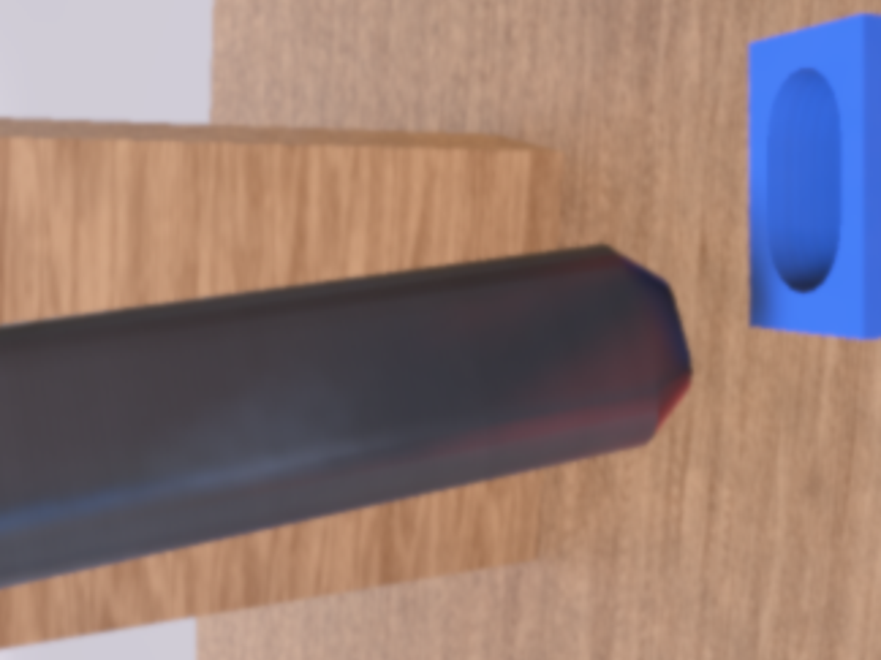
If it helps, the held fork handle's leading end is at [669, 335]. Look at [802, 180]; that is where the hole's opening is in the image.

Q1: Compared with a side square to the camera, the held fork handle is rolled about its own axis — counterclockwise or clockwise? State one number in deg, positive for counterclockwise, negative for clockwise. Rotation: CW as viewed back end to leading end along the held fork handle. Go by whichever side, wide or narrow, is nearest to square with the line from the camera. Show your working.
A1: Across its leading end, its midline runs from [654, 278] to [685, 393]
Square to the camera, that would run from [659, 276] to [680, 395]
So it's rolled about 12° counterclockwise
So: 12

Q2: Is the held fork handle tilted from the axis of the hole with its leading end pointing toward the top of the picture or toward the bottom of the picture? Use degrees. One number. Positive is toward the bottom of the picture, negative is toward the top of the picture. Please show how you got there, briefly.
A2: Leading end at [669, 335]
30 mm back along its center line: [243, 411]
If it were straight, that would be at [239, 352]
The difference has a component of 59.0 px toward the bottom of the picture
At about 15.83 px/mm, that's 59.0 / 15.83 = 3.7 mm
Its back end leans asin(3.7 / 30) = 7° that way, so its leading end points toward the top of the picture
So: -7

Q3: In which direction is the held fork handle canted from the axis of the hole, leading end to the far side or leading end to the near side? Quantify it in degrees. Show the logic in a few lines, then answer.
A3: If it were straight, the held fork handle would be seen about 65° from end-on
It's seen about 65° from end-on
Its back end leans 65 - 65 = 0°
So: 0°

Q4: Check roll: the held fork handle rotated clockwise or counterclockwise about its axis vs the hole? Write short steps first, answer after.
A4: Across its leading end, its midline runs from [654, 278] to [685, 393]
Matched to the hole, that would run from [662, 275] to [676, 395]
So it's rolled about 20° counterclockwise
So: Counterclockwise

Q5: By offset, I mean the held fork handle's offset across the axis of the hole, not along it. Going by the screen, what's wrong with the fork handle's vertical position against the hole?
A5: It's low

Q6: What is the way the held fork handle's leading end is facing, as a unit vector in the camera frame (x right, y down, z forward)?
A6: [0.85, -0.12, 0.51]

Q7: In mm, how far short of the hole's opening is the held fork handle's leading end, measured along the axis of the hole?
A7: 11.2 mm

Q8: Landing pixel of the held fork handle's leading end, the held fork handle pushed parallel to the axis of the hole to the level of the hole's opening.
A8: [799, 330]

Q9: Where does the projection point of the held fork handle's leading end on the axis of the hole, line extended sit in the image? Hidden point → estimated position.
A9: [672, 177]
